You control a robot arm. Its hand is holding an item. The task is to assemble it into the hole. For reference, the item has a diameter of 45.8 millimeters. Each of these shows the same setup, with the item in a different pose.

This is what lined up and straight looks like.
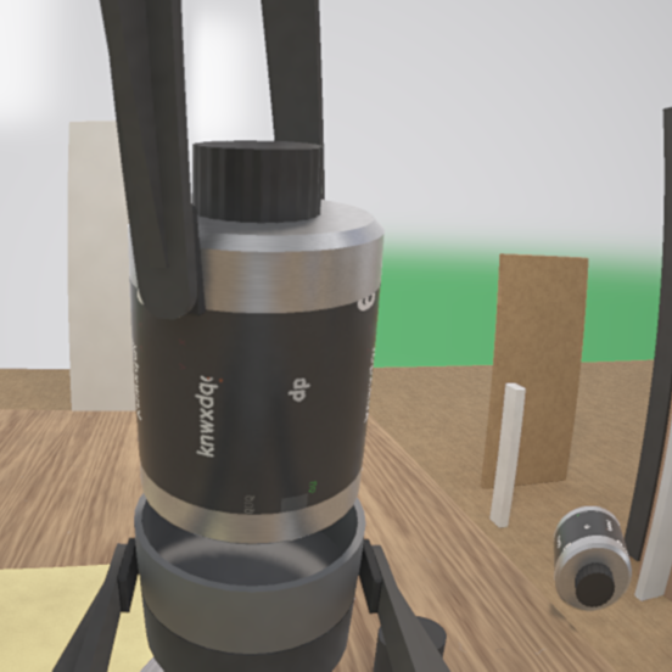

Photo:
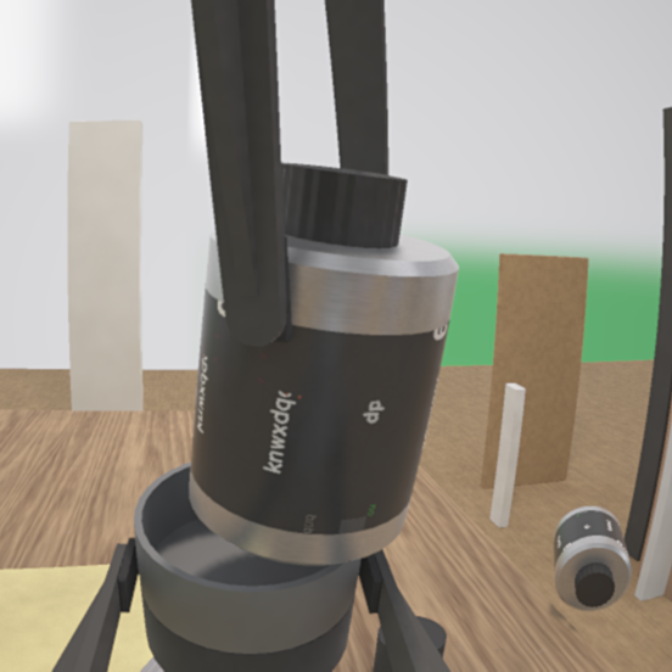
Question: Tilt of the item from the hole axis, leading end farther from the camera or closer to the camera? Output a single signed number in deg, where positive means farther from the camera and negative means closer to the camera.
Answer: -4

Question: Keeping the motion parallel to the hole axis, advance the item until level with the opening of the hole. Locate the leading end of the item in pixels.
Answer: (295, 520)

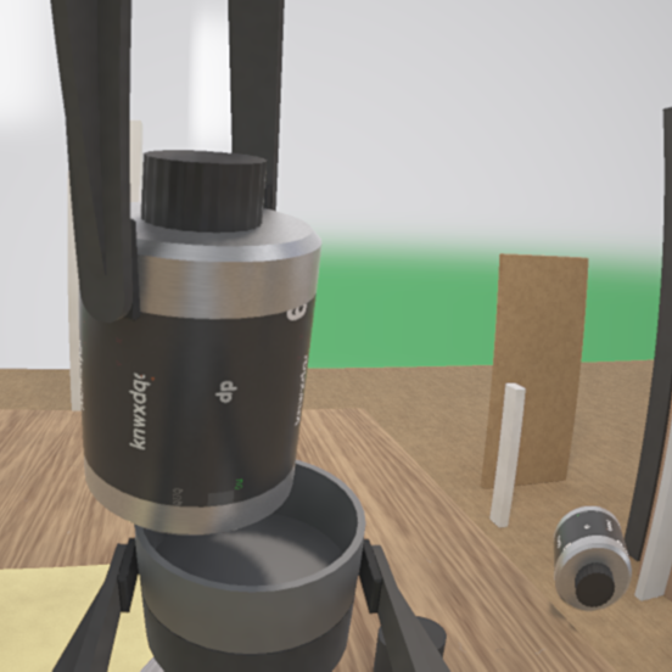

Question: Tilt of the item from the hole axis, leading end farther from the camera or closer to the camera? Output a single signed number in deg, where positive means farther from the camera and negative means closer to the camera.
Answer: 1

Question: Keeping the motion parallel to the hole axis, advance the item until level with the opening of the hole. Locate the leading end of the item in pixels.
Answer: (189, 496)

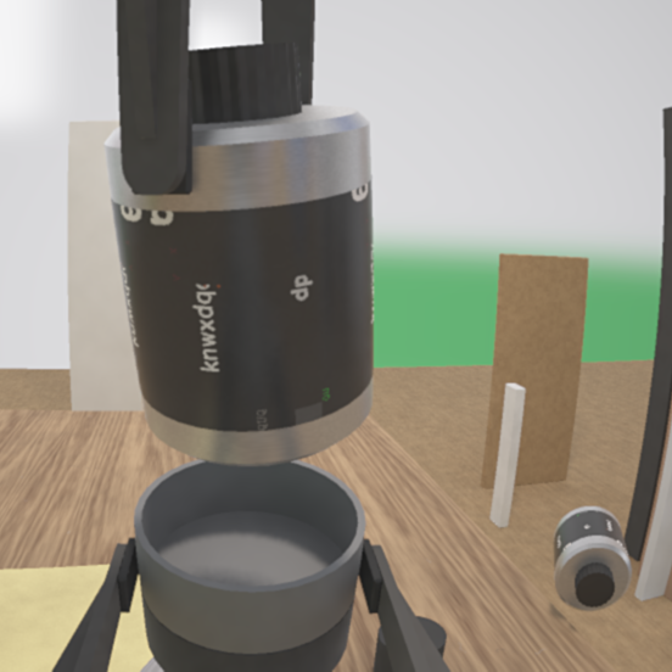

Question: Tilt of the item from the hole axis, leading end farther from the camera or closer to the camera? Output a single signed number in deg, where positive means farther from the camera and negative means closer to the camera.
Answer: 3

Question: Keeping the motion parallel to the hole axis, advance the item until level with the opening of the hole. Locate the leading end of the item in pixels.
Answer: (256, 507)

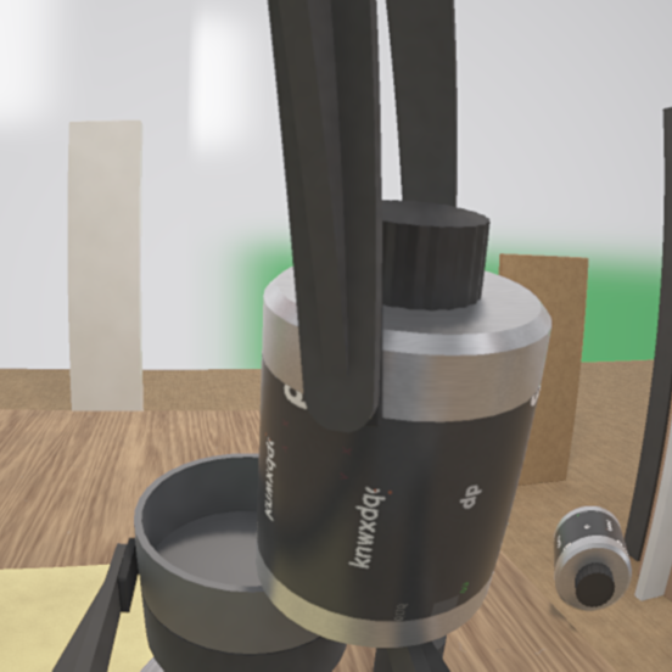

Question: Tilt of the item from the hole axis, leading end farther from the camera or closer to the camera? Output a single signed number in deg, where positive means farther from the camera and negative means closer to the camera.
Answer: 0

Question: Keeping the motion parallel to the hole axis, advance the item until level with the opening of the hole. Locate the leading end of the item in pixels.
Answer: (372, 569)

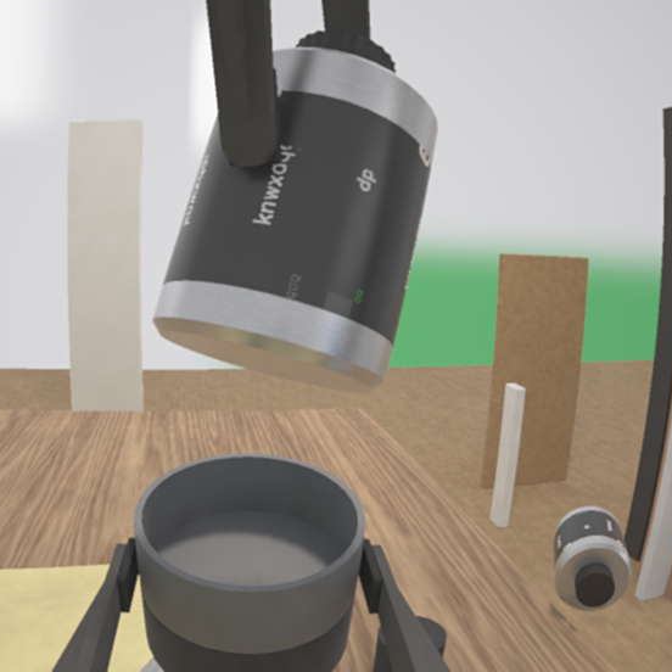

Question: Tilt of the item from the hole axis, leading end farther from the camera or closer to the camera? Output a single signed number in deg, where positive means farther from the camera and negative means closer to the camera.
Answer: -29

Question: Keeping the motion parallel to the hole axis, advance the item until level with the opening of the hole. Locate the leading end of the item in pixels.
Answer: (260, 516)

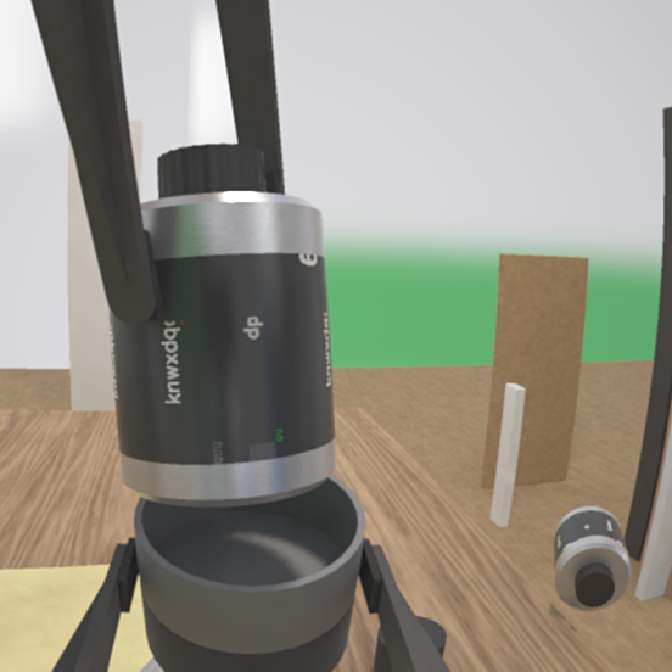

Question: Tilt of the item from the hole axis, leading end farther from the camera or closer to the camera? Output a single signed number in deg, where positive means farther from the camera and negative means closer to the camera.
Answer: -19

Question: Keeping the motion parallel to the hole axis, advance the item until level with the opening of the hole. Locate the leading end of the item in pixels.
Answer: (229, 506)

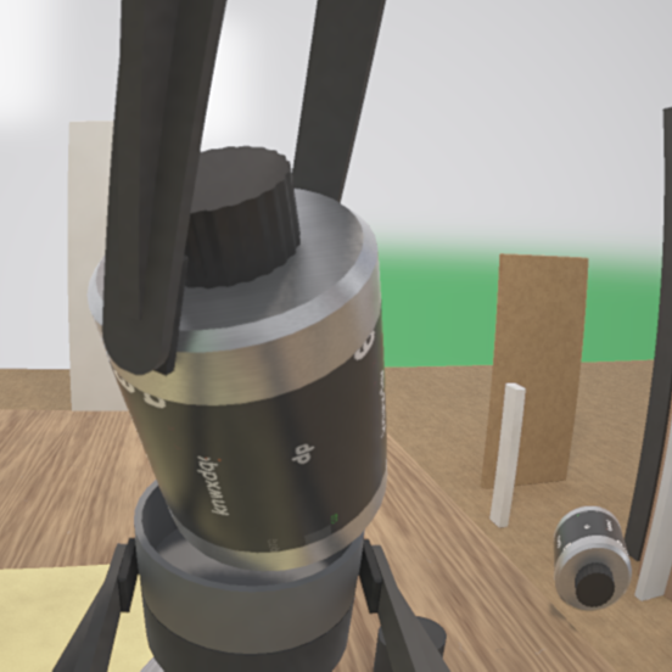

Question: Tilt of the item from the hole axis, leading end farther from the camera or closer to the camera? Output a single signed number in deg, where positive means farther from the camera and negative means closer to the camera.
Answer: 17

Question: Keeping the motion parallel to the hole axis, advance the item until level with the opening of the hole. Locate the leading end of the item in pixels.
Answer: (275, 516)
